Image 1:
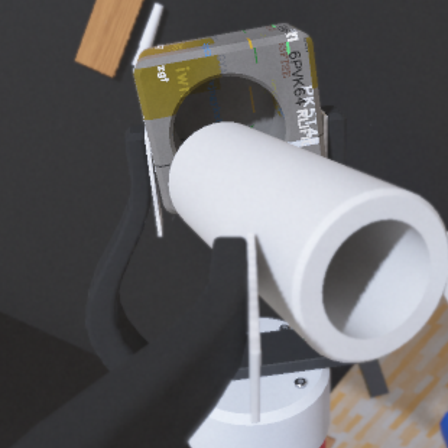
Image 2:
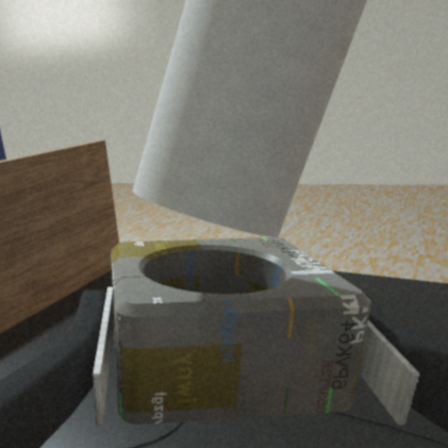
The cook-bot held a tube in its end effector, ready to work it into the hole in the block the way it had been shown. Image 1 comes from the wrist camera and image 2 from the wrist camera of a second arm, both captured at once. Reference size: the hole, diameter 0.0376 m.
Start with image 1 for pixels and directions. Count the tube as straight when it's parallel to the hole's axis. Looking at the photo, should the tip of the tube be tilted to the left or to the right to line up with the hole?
To the right.
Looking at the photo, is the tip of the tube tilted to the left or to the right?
To the left.
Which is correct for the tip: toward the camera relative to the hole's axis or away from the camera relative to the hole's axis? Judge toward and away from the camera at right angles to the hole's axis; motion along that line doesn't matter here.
away
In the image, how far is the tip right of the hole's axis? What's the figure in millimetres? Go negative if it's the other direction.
-6
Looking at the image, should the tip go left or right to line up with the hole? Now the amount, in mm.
right, 6 mm
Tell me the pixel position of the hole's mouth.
(230, 134)
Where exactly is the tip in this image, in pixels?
(224, 178)
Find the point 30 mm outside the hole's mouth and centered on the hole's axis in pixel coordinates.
(240, 162)
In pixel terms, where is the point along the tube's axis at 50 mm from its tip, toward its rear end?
(299, 228)
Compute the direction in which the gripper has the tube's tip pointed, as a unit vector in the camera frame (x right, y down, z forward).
[-0.38, -0.25, 0.89]
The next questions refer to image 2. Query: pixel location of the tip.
(204, 212)
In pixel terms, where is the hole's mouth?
(213, 265)
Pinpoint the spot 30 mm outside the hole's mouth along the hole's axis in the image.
(219, 149)
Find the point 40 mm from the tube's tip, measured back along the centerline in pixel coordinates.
(263, 31)
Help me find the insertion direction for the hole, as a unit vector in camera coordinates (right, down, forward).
[0.01, 0.95, 0.33]
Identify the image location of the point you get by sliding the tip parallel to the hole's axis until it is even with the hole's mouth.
(202, 277)
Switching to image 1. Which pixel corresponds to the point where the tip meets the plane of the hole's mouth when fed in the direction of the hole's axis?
(220, 162)
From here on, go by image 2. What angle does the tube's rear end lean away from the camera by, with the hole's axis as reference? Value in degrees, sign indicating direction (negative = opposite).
6
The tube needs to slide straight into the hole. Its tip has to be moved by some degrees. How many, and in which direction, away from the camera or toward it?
6 degrees, away from the camera.
